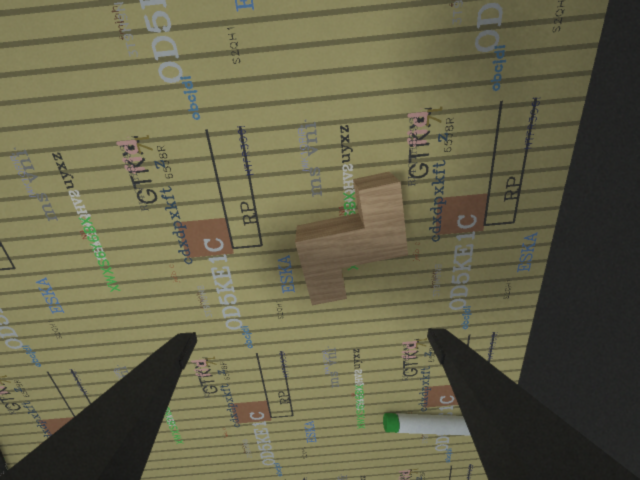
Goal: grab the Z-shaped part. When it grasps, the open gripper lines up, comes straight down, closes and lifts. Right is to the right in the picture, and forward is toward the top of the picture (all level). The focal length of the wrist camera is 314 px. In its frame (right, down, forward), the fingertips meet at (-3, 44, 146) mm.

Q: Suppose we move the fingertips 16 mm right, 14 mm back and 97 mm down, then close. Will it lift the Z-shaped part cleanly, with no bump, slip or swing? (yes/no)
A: yes
